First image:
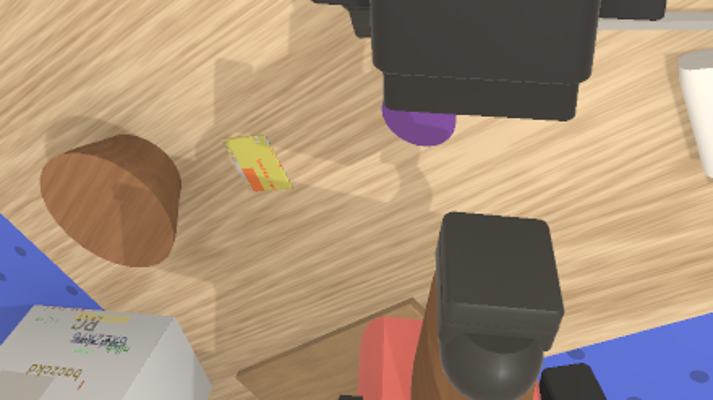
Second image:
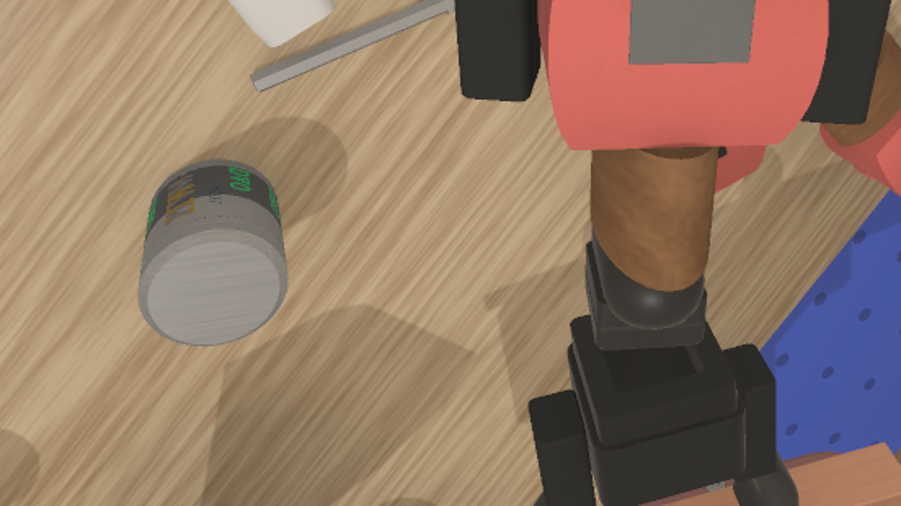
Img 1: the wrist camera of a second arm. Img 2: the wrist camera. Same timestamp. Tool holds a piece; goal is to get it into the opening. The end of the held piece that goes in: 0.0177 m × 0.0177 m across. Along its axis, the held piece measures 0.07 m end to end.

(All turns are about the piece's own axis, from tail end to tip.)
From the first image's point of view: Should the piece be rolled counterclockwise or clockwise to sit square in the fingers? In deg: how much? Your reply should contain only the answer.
13 degrees counterclockwise
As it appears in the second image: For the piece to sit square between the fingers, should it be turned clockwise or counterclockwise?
clockwise
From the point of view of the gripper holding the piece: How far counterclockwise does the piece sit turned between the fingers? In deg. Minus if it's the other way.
13
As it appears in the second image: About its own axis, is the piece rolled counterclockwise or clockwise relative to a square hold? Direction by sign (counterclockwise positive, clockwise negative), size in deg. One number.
13
